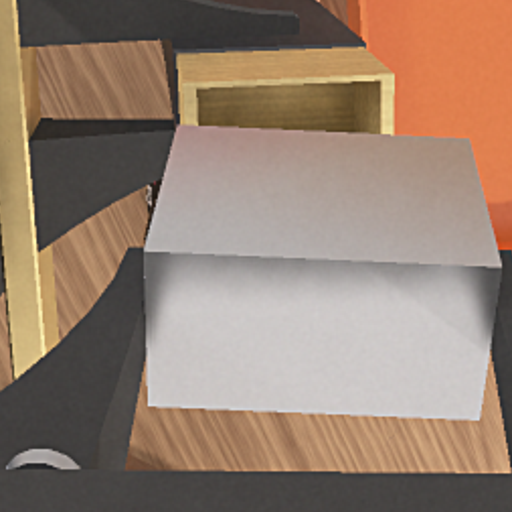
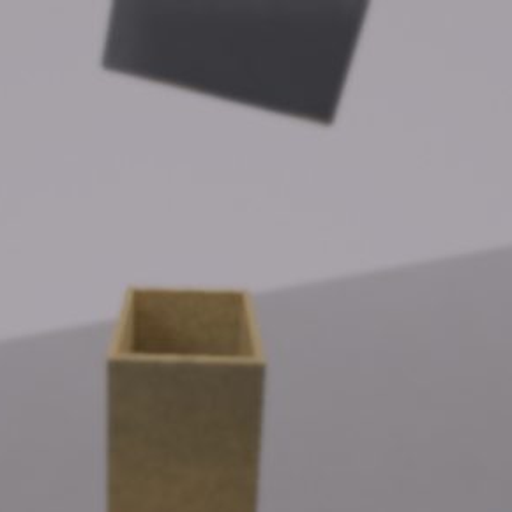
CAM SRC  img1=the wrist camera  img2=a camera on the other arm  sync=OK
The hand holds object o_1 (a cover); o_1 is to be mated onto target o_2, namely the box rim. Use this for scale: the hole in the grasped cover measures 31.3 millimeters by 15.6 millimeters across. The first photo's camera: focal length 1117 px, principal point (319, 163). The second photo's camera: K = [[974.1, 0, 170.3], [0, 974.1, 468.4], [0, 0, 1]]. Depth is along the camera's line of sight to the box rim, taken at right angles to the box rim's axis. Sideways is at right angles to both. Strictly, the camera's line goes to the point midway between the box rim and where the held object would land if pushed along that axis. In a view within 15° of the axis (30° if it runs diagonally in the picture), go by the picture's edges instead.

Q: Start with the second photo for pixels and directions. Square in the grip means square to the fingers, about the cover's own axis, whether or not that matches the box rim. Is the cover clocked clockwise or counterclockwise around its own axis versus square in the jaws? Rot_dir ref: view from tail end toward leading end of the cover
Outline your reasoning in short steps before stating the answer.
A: Across its leading end, its midline runs from (127, 36) to (321, 86)
Square in the fingers, that would run from (126, 36) to (321, 85)
So it's rolled about 2° clockwise
Final answer: Clockwise

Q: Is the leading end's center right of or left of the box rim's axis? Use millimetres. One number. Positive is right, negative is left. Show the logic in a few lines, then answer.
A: Leading end at (224, 61), box rim at (187, 319)
Gap along the axis ≈ 25.0 mm
Pushed straight on, it lands at (214, 320)
Its miss has a component of 27.0 px right
Scale that way ≈ 9.56 px/mm
Offset = 27.0 / 9.56 = 2.8 mm
Final answer: +2.8

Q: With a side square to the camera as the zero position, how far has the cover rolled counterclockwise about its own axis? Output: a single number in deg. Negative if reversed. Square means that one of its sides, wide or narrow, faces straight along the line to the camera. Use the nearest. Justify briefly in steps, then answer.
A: Across its leading end, its midline runs from (127, 36) to (321, 86)
Square to the camera, that would run from (127, 36) to (321, 86)
So it's rolled about 0°
Final answer: 0

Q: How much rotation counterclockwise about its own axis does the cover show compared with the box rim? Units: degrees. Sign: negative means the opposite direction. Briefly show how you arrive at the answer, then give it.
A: Across its leading end, its midline runs from (127, 36) to (321, 86)
Matched to the box rim, that would run from (126, 36) to (321, 85)
So it's rolled about 2° clockwise
Final answer: -2

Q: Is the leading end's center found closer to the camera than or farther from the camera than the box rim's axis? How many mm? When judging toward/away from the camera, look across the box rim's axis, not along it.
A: 0.1 mm farther

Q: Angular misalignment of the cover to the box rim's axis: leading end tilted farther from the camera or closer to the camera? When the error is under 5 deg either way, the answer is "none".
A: Farther

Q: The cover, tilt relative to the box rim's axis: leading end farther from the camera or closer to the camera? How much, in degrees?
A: 9 deg farther

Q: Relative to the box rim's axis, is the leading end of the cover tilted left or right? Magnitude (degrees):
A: 12 deg left

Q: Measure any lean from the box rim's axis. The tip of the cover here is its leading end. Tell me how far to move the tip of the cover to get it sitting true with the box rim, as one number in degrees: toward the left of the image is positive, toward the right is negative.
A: -12°
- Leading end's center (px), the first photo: (319, 200)
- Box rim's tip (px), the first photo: (291, 128)
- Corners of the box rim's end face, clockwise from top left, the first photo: (183, 82), (394, 73), (393, 170), (187, 182)
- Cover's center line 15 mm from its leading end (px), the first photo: (319, 267)
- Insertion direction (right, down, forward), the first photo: [-0.16, -0.27, 0.95]
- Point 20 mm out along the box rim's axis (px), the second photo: (193, 116)
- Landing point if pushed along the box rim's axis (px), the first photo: (291, 147)

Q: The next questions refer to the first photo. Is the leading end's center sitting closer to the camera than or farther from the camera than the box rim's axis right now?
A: Farther
